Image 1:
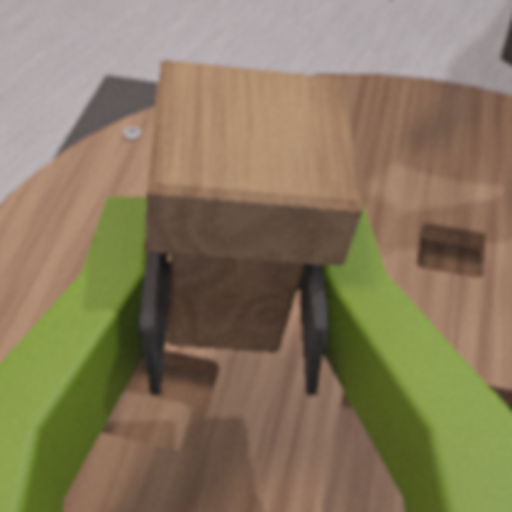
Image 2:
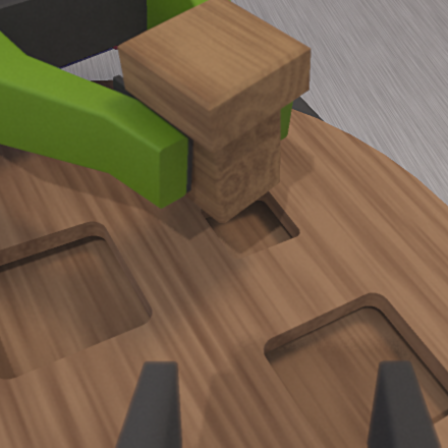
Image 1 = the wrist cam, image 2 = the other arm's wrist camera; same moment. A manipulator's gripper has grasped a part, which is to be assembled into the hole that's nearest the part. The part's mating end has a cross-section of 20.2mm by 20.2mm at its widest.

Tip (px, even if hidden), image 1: (223, 304)
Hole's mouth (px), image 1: (155, 394)
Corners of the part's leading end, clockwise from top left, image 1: (173, 260), (274, 268), (277, 352), (167, 345)
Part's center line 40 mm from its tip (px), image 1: (253, 134)
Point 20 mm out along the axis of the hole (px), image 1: (147, 334)
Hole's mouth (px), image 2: (250, 220)
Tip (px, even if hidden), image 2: (225, 182)
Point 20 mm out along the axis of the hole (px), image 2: (256, 169)
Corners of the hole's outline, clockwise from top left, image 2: (197, 207), (263, 185), (303, 234), (234, 261)
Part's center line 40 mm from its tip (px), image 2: (215, 50)
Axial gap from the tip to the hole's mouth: 26 mm
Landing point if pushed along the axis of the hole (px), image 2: (219, 250)
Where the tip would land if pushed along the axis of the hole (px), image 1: (224, 383)
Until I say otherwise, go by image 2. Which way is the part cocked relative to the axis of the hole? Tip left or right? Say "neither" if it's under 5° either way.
Right
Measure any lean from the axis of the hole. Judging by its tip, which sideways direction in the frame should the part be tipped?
Left
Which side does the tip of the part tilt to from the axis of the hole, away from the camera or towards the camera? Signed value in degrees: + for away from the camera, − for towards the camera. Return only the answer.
4
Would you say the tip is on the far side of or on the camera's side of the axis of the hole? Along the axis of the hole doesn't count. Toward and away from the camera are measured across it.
Camera's side
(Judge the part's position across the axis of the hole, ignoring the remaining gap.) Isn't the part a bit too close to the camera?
Yes
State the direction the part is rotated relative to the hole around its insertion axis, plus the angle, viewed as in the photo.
counterclockwise, 14°
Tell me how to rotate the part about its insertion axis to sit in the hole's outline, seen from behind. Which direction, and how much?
Clockwise, 14 degrees
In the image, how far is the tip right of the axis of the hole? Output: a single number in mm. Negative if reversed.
-8
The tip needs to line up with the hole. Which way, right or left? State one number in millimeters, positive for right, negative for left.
8
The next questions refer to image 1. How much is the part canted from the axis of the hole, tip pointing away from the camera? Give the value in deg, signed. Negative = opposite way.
3
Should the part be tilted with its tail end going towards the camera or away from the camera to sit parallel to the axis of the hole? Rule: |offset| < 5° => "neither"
neither
